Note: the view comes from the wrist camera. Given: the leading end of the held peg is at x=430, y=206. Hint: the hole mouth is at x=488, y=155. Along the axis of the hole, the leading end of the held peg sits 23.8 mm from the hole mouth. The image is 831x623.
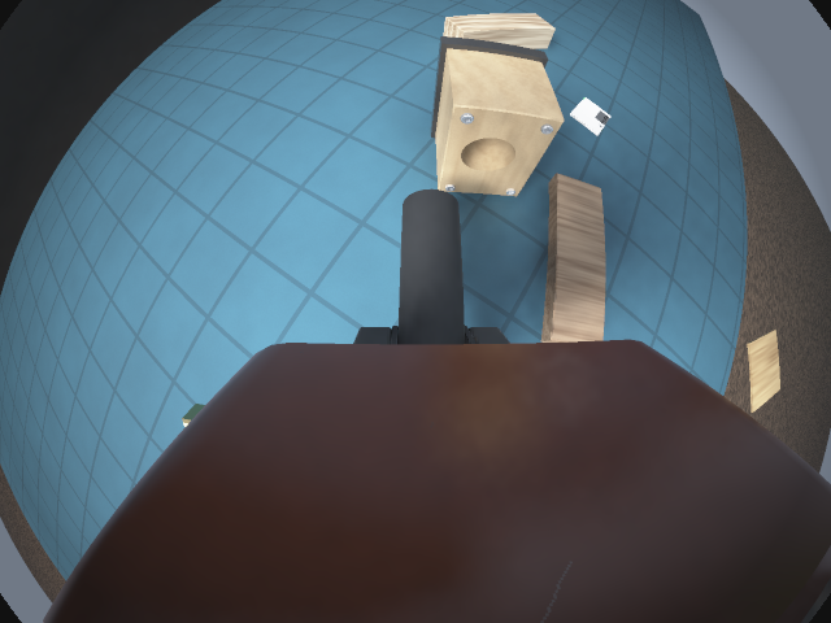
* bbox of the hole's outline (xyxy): [460, 137, 515, 170]
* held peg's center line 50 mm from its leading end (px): x=431, y=332
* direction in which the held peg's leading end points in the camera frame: [0.01, -0.96, 0.29]
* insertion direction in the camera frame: [0.00, -0.99, 0.17]
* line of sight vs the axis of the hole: 52 degrees
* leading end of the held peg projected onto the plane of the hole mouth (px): x=429, y=158
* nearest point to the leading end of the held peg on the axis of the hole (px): x=494, y=203
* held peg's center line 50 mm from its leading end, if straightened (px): x=432, y=335
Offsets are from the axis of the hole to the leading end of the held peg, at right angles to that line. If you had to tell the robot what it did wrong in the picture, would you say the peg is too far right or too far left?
I'd say it's too far left.
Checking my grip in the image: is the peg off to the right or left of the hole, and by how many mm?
Left, 24.8 mm
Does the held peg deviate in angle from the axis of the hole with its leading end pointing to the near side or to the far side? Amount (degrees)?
far side, 7 degrees
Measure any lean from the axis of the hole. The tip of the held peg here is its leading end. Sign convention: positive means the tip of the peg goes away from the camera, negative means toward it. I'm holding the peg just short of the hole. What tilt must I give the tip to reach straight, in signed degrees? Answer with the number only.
-7
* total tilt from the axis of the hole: 7 degrees
